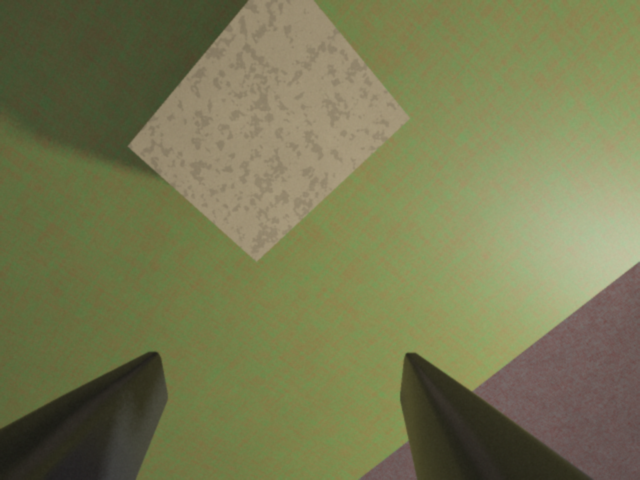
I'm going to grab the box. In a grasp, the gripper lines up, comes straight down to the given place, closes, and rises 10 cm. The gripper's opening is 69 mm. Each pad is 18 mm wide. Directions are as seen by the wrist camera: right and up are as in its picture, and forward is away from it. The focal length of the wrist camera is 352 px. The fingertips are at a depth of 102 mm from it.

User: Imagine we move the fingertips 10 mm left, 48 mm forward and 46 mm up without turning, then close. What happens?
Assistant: It slips out as the fingers close.

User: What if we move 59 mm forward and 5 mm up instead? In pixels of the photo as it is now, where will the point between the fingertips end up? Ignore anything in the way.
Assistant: (296, 316)

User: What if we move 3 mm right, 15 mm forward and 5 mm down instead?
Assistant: (298, 373)

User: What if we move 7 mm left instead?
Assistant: (260, 376)

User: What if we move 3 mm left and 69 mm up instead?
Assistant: (272, 137)
